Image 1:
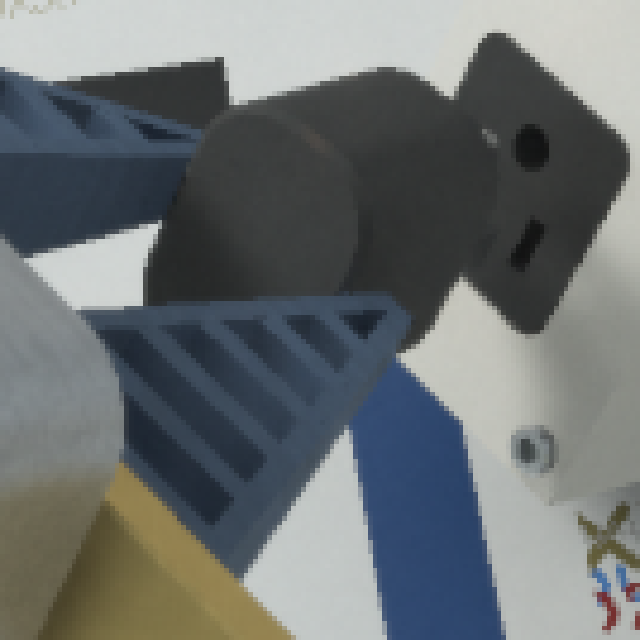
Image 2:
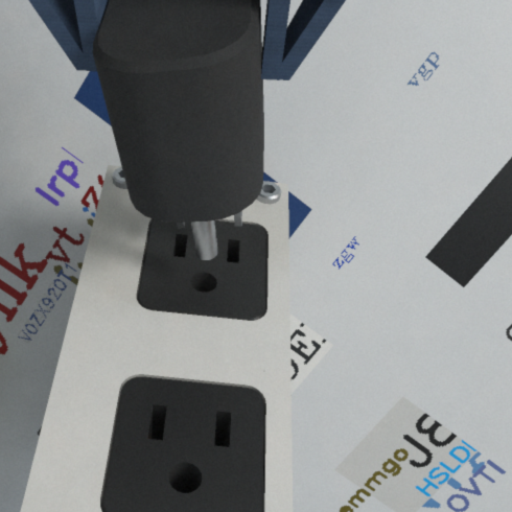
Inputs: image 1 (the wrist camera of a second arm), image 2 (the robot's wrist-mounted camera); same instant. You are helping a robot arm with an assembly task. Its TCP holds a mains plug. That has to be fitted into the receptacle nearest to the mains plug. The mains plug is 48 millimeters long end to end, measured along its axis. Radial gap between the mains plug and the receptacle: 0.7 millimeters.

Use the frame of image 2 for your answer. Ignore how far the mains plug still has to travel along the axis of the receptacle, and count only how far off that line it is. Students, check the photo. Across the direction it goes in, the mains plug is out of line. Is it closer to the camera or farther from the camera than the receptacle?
Closer
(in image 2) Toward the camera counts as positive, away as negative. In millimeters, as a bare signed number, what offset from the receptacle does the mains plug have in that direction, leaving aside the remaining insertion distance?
0.9
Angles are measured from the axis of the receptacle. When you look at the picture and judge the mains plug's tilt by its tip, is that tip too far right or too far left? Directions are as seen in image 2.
The tip is too far right.
